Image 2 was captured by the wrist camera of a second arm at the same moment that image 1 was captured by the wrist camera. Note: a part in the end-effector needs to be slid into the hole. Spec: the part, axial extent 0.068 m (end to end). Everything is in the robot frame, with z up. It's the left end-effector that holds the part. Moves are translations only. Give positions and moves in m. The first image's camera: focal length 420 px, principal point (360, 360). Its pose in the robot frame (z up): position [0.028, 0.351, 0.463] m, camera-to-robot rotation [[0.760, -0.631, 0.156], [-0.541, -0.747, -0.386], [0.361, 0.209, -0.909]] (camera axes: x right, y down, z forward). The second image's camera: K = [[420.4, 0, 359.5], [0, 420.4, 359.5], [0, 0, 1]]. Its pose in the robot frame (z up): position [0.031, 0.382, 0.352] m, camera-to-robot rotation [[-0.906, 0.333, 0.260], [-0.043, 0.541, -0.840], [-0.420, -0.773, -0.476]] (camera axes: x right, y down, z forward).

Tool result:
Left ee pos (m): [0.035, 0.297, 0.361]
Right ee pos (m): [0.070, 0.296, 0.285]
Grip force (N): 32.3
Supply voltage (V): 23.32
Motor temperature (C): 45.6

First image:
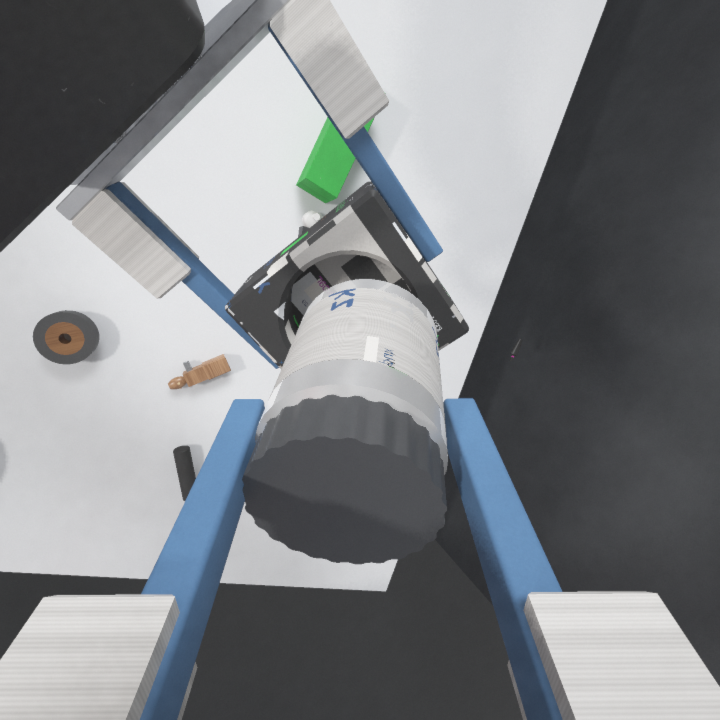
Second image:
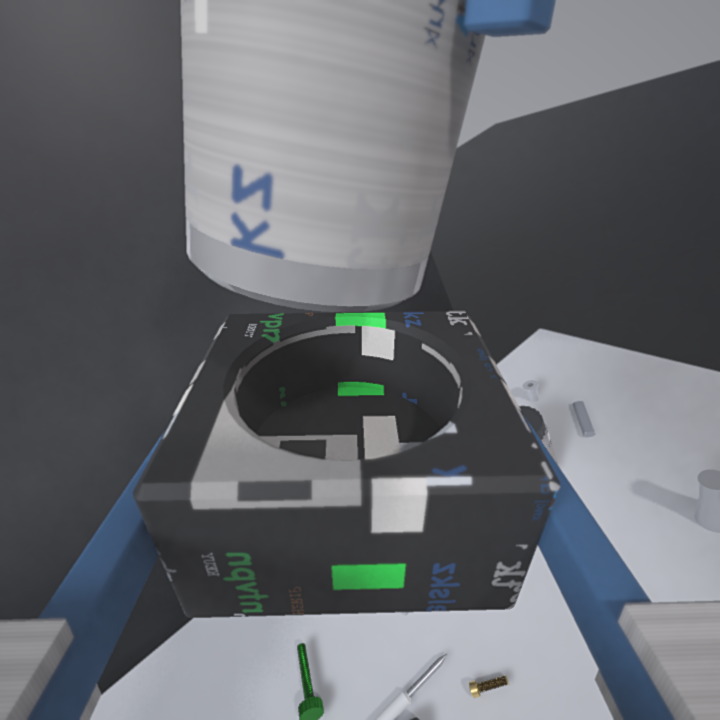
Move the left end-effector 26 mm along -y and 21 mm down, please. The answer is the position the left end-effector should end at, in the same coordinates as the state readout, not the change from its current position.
[0.035, 0.271, 0.340]

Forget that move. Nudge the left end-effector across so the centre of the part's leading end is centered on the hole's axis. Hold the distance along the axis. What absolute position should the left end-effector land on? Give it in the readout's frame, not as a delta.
[0.028, 0.297, 0.358]
